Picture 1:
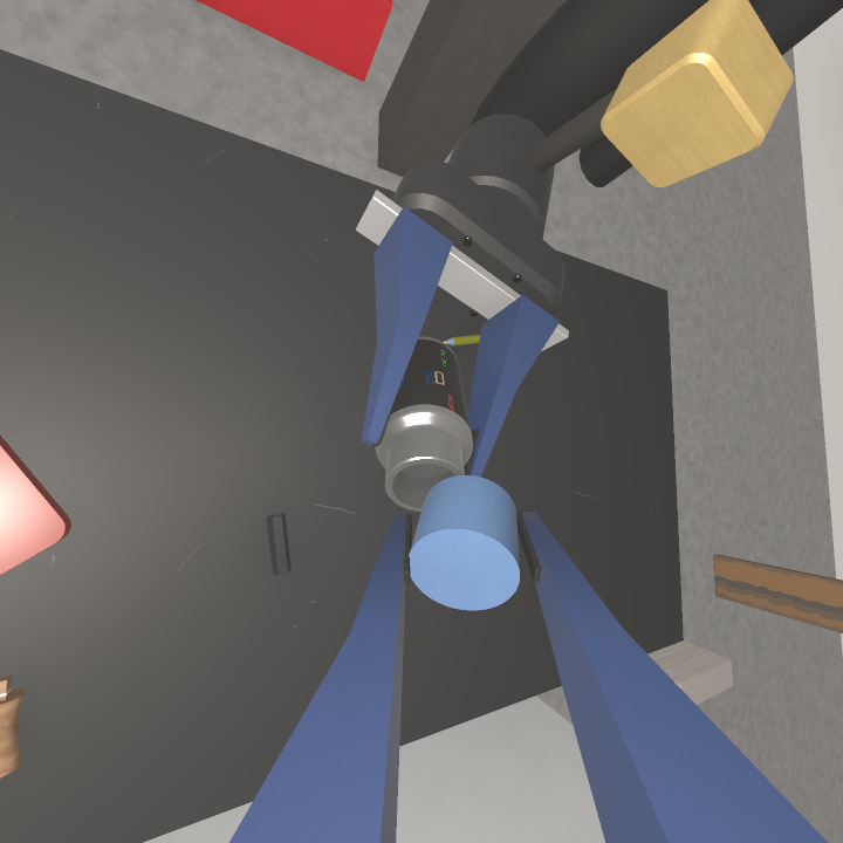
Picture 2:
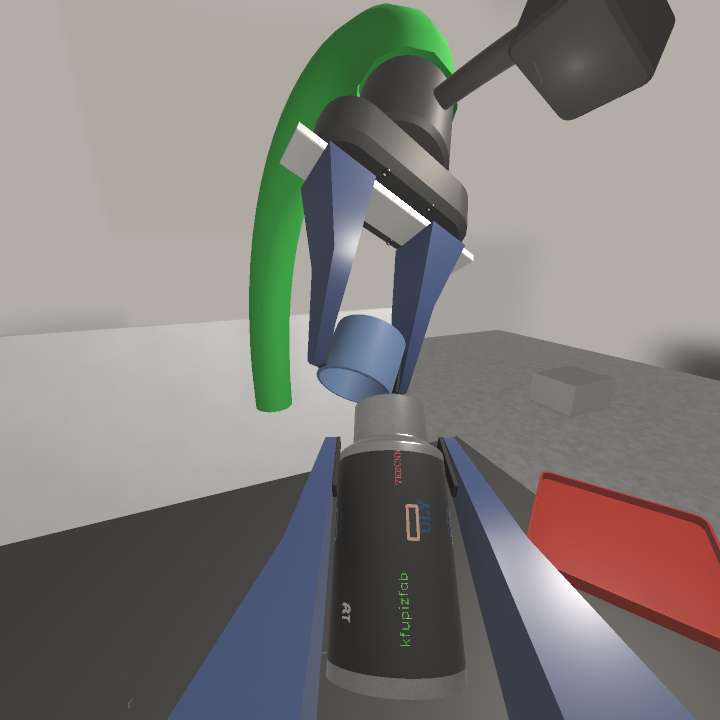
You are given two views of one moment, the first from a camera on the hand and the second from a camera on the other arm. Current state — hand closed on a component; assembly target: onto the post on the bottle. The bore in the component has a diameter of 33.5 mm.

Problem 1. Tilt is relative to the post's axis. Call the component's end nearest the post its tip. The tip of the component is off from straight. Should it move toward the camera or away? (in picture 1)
toward
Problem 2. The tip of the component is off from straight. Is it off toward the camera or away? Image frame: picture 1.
away
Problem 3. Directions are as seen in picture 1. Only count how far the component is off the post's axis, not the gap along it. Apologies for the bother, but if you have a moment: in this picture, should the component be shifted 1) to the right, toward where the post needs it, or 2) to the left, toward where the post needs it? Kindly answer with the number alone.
2
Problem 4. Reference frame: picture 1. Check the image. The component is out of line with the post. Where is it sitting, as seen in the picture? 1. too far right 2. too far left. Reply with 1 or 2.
1
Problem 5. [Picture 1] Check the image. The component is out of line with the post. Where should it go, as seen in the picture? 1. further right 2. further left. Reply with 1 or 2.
2
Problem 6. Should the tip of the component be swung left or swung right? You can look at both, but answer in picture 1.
It should be swung left.
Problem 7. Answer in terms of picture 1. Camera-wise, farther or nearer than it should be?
Farther
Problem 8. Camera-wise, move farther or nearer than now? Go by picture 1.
Nearer
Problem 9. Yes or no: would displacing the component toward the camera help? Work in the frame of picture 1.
Yes
